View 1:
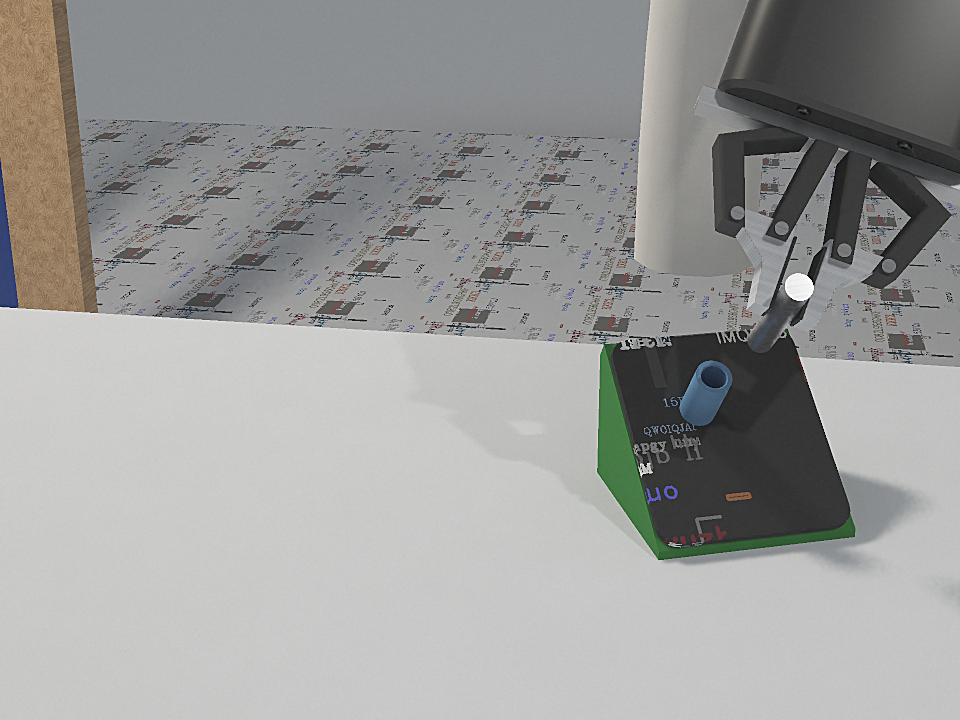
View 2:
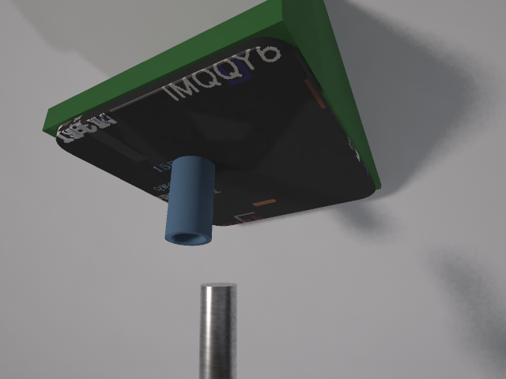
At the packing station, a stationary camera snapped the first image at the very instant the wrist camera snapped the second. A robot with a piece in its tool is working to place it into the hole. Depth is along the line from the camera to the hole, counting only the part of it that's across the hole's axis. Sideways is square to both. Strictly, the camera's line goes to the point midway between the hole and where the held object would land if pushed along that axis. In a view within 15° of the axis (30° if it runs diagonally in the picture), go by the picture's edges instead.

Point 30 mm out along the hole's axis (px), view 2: [179, 351]
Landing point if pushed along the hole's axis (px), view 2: [220, 226]
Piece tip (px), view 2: [218, 284]
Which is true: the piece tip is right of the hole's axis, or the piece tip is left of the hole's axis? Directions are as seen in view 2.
Right
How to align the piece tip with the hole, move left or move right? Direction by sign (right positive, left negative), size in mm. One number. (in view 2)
-8.8
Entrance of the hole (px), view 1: [714, 376]
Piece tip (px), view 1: [760, 340]
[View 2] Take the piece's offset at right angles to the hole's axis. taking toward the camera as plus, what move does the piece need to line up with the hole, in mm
-12.1 mm
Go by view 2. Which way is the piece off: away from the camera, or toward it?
toward
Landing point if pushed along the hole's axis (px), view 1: [748, 363]
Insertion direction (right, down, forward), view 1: [-0.13, 0.53, 0.84]
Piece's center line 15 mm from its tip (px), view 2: [218, 348]
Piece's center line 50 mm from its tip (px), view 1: [792, 296]
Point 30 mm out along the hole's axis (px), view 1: [737, 331]
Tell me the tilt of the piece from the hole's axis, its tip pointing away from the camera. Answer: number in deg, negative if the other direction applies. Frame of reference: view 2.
-17
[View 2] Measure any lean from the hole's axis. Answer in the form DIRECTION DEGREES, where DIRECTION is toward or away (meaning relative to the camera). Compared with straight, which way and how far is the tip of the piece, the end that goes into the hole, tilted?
toward 17
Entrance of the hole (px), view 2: [188, 239]
